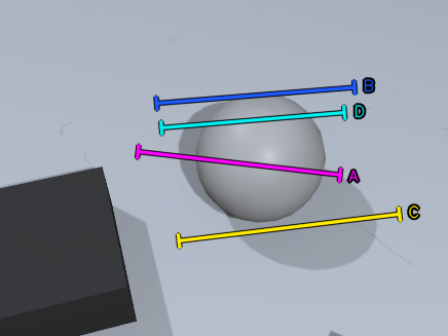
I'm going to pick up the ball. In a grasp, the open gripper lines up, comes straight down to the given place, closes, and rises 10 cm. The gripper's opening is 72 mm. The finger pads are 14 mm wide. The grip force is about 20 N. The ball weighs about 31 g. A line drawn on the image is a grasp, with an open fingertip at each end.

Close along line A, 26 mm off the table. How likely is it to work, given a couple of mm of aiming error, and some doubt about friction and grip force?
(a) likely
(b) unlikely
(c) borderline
a
